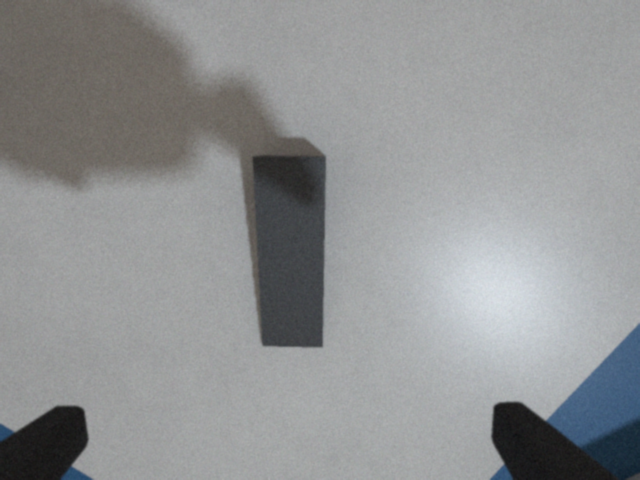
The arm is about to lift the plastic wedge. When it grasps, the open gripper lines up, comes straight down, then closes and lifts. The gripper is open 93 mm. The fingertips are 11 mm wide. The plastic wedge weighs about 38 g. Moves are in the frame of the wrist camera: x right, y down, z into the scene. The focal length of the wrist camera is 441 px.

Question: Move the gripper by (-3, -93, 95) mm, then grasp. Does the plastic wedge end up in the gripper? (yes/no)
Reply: no

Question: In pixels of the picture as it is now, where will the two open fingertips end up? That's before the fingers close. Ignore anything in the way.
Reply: (192, 127) and (401, 122)

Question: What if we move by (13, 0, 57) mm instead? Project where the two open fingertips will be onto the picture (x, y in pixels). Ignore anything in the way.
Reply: (206, 358) and (466, 355)

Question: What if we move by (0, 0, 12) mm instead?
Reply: (111, 405) and (473, 402)

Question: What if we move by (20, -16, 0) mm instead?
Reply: (173, 354) and (580, 350)
